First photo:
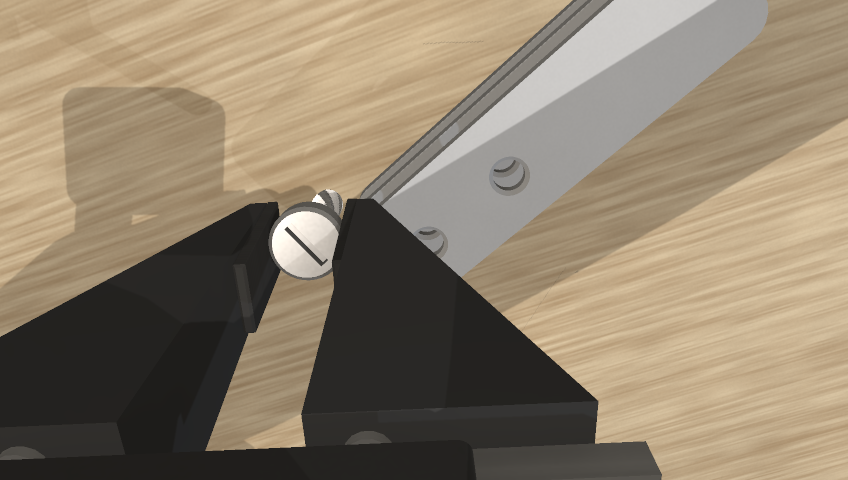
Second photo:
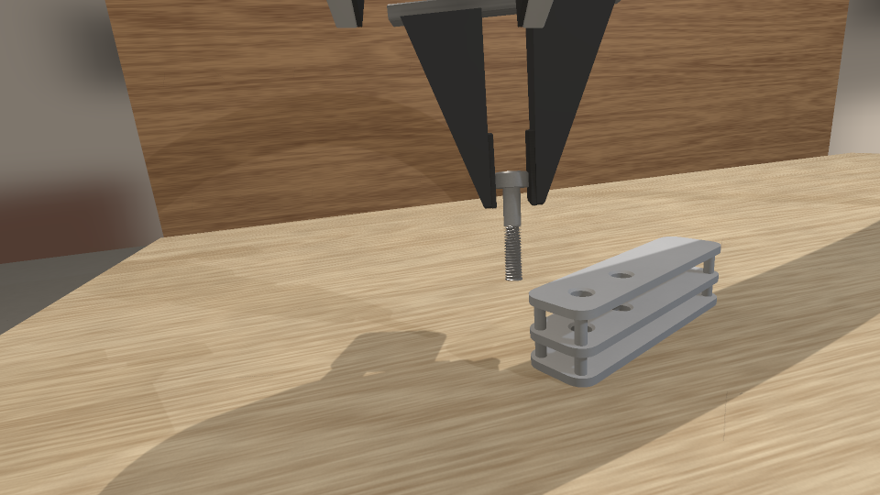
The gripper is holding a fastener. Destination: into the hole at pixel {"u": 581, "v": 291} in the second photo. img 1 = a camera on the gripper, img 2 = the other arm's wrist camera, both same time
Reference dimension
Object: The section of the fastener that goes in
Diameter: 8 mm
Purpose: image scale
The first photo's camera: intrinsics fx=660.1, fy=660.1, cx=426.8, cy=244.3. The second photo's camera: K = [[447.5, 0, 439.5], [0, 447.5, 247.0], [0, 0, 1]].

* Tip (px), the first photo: (328, 203)
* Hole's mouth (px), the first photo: (428, 244)
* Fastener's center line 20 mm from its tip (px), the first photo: (321, 217)
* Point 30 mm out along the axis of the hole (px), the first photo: (431, 295)
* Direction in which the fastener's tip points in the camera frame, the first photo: [-0.05, -0.23, 0.97]
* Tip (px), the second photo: (513, 279)
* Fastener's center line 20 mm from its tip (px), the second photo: (512, 235)
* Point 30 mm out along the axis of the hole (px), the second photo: (581, 221)
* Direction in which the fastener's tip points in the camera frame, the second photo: [0.04, 1.00, 0.08]
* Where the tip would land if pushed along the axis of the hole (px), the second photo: (513, 284)
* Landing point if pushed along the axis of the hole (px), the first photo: (329, 200)
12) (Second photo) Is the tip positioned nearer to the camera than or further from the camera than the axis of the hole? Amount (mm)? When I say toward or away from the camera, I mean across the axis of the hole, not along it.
9.9 mm further
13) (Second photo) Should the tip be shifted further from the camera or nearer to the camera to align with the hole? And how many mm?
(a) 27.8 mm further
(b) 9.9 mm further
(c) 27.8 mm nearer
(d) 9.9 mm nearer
d
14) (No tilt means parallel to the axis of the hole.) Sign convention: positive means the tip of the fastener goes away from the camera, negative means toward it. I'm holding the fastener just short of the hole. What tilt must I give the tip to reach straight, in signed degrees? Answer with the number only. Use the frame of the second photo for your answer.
11
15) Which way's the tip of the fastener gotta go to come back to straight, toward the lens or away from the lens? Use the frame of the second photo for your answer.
Away
